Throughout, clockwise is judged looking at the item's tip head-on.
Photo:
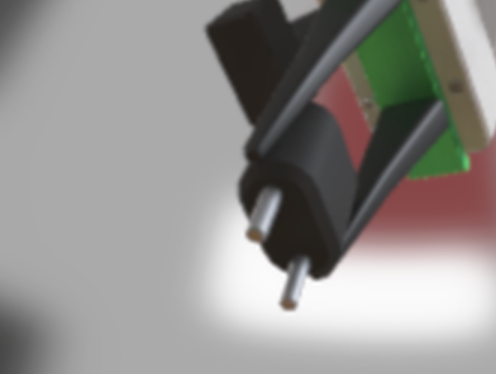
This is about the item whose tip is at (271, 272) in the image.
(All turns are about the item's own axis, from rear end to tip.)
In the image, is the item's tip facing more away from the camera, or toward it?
Toward

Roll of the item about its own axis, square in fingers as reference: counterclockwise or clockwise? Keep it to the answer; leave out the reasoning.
Clockwise
